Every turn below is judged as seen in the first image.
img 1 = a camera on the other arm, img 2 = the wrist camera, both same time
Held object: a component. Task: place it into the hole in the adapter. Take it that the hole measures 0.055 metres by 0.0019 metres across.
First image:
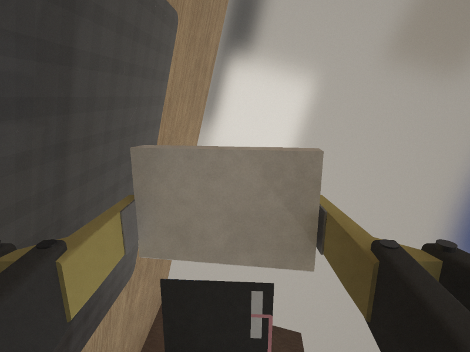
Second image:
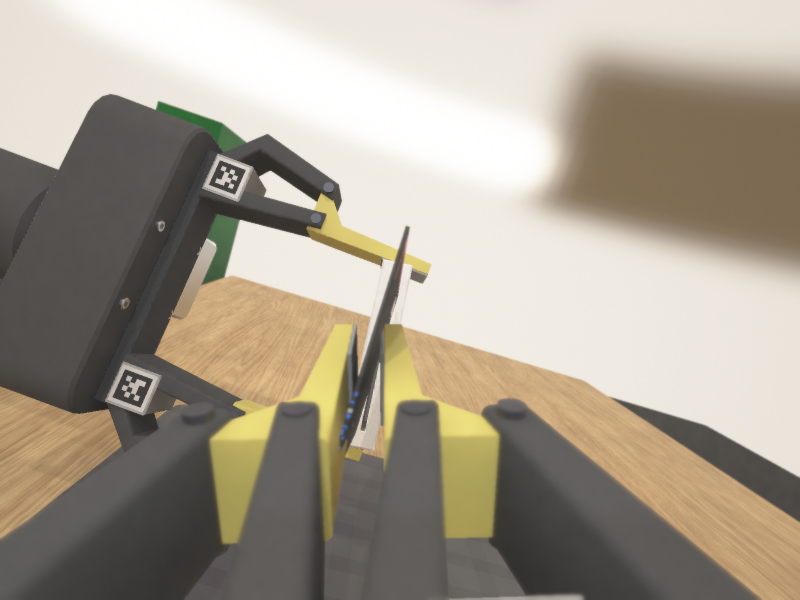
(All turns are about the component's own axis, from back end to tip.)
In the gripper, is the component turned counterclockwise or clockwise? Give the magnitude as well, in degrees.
Counterclockwise, 18°
